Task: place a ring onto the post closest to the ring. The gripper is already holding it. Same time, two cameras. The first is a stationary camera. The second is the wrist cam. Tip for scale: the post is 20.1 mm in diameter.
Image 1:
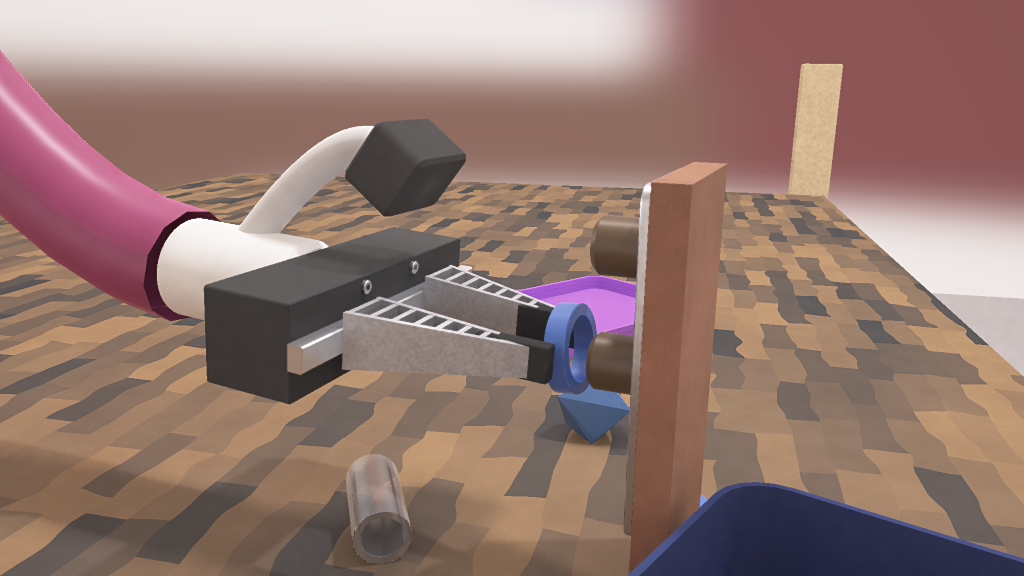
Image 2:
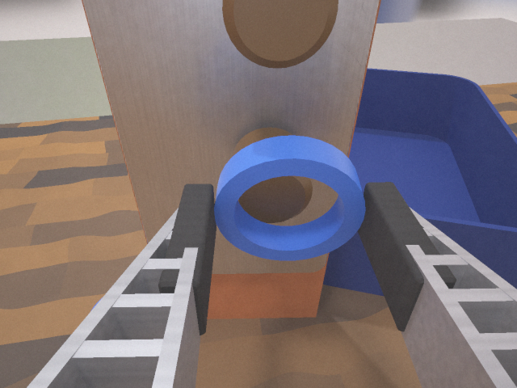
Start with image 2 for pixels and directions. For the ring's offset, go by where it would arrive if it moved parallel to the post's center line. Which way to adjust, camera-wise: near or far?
Far.
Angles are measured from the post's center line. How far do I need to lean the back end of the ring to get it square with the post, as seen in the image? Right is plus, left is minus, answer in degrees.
4°
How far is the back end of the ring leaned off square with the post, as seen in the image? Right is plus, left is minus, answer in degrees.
-4°
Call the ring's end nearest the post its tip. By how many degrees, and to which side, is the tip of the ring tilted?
4° to the right
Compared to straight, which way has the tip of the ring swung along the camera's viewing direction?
Toward the camera
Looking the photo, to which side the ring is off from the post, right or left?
Right
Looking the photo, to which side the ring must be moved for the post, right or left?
Left
